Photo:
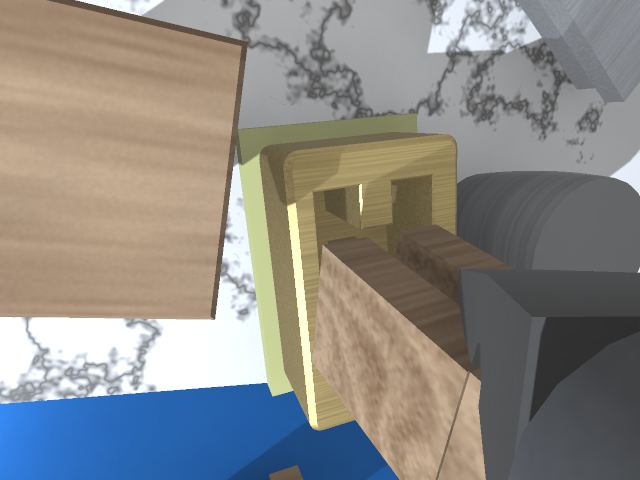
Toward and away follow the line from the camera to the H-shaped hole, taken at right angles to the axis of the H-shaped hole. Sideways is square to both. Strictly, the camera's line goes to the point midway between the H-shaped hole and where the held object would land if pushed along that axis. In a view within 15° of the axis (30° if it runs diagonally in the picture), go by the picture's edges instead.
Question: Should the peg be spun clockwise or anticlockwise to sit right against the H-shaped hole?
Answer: anticlockwise
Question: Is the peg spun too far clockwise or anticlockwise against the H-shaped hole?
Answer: clockwise
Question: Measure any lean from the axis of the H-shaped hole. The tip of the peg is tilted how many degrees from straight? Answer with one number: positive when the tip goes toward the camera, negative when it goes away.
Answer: +16°
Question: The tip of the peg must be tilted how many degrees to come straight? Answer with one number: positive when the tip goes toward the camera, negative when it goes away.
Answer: -16°
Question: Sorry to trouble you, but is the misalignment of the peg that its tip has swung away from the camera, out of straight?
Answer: No
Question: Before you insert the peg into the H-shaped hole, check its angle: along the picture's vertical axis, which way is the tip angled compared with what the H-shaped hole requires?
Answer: Up
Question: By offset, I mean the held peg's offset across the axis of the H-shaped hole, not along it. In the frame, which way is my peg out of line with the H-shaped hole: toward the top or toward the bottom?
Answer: bottom
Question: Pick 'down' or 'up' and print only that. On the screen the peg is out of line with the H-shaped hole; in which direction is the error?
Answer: down
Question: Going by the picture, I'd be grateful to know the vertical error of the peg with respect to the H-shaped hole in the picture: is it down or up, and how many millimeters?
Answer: Down, 10 mm
